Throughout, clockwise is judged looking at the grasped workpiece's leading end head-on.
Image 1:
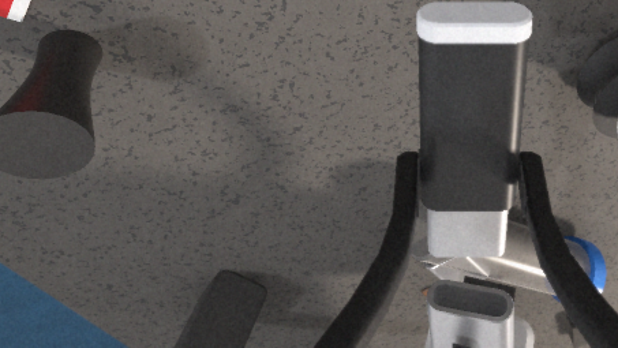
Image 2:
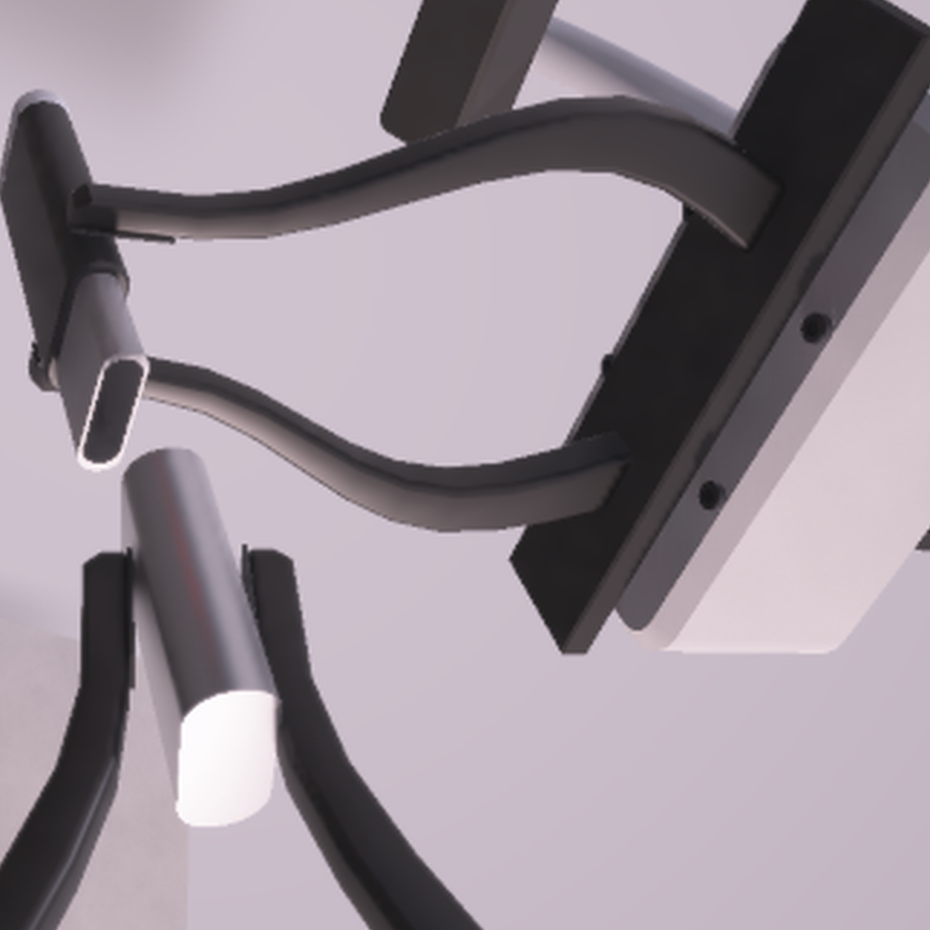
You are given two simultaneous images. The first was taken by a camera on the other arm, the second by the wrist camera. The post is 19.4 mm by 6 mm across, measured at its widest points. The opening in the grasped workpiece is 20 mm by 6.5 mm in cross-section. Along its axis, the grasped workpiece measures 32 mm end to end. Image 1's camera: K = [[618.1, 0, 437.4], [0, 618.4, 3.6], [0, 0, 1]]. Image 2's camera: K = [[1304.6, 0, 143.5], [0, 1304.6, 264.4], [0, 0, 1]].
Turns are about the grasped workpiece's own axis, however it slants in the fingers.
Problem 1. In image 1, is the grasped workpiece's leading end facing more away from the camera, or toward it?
toward

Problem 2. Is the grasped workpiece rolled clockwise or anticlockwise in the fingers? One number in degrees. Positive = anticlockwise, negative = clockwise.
0.8

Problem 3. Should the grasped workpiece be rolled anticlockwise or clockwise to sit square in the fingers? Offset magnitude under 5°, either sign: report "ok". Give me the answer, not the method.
ok
